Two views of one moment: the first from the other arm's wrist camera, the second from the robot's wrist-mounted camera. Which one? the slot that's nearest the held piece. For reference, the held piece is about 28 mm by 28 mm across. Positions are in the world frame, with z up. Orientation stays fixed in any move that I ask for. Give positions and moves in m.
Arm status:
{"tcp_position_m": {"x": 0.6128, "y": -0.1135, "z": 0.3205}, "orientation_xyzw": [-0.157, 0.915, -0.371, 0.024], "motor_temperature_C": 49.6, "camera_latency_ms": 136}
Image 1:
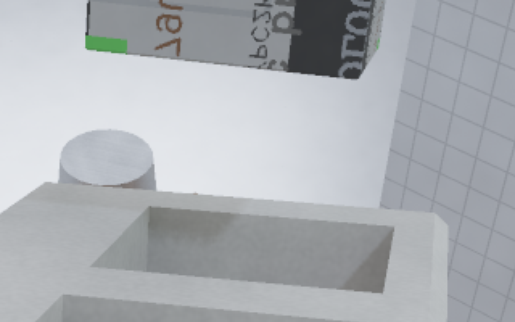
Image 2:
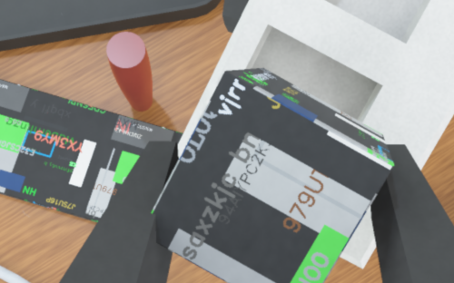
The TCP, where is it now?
{"x": 0.6128, "y": -0.1135, "z": 0.3205}
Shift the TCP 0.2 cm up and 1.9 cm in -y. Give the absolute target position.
{"x": 0.6128, "y": -0.1325, "z": 0.3225}
